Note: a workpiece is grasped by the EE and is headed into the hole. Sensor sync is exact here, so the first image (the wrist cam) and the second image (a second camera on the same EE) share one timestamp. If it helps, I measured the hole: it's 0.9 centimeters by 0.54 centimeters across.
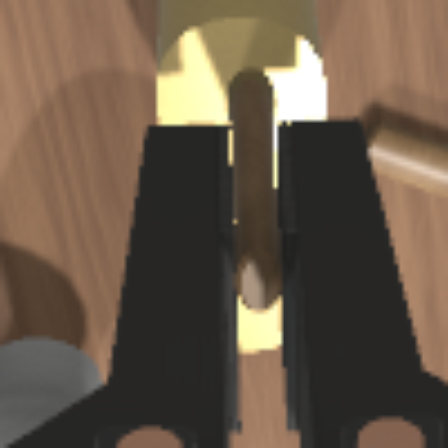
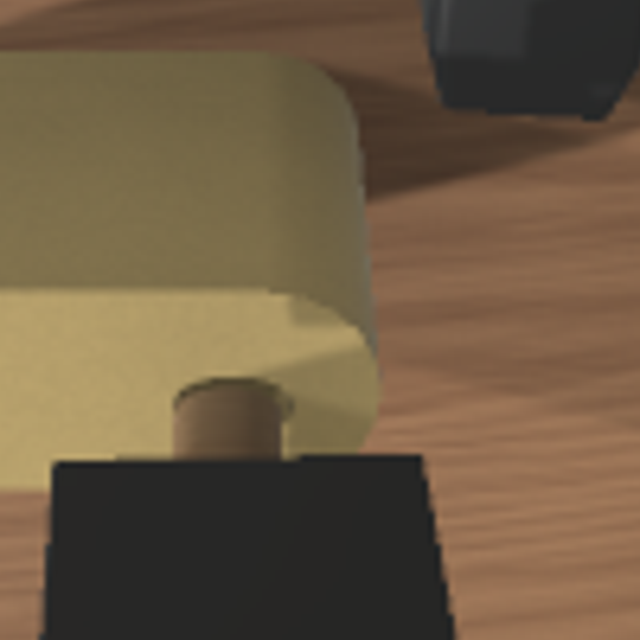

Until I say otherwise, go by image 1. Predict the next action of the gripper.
It's lined up and straight, so slide it straight in.
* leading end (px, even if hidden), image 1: x=251, y=106
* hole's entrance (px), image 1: x=251, y=103
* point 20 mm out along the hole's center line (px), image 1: x=257, y=225
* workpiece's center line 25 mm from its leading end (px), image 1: x=258, y=264
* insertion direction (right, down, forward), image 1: [0.00, -0.47, 0.88]
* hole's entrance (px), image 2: x=233, y=406
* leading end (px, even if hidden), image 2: x=228, y=408
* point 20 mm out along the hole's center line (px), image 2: x=230, y=573
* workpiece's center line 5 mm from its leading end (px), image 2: x=227, y=446
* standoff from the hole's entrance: 0 mm
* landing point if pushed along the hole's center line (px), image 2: x=228, y=407
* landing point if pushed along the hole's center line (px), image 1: x=251, y=105
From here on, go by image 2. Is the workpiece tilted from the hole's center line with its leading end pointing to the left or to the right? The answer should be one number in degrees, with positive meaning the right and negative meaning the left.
0
